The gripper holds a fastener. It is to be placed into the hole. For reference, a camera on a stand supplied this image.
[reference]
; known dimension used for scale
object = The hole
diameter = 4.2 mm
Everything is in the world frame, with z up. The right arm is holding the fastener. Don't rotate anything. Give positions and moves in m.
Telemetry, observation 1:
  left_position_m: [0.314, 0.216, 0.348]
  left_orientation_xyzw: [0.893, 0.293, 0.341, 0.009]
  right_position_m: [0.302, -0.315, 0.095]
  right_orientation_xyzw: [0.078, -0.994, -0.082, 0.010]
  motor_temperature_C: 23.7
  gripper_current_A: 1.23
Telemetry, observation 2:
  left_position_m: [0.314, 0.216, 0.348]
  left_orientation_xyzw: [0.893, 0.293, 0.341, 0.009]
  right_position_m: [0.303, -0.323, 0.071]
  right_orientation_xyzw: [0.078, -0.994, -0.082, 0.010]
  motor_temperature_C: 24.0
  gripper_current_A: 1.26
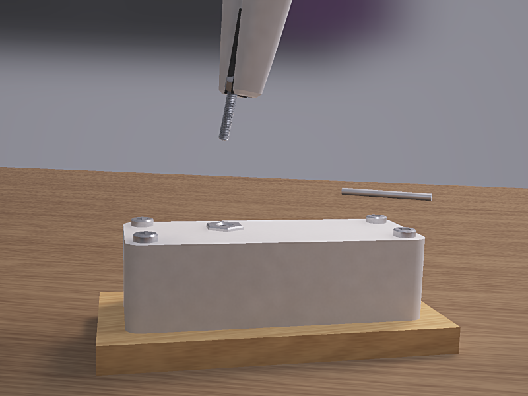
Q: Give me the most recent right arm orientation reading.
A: [0.078, -0.994, -0.082, 0.010]
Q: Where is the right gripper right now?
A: [0.303, -0.323, 0.071]
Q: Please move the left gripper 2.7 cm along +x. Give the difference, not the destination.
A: [0.027, 0.000, 0.000]
